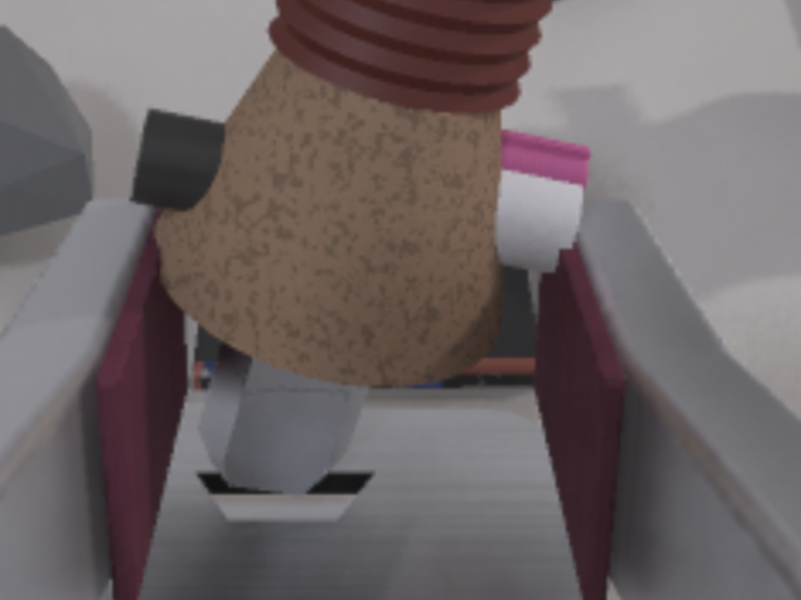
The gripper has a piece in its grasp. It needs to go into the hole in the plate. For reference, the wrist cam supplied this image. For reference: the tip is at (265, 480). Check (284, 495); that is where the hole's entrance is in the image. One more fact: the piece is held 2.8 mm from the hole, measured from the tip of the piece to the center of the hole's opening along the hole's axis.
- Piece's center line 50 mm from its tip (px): (404, 30)
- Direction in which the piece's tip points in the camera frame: [-0.27, 0.83, 0.48]
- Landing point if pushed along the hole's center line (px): (266, 498)
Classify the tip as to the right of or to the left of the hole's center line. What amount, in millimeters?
Left, 2 mm
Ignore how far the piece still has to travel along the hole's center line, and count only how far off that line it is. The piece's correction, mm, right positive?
2 mm
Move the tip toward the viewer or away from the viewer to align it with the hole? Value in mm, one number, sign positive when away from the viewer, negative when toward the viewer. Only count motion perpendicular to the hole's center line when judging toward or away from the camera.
0
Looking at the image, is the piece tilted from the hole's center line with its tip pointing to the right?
No
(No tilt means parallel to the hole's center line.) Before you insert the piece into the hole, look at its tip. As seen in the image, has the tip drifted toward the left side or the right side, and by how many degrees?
The left side, 16 degrees
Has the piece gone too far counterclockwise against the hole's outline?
Yes
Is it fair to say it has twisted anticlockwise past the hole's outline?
Yes
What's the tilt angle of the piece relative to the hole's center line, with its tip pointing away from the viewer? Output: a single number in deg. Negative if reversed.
-7
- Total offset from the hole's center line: 2 mm
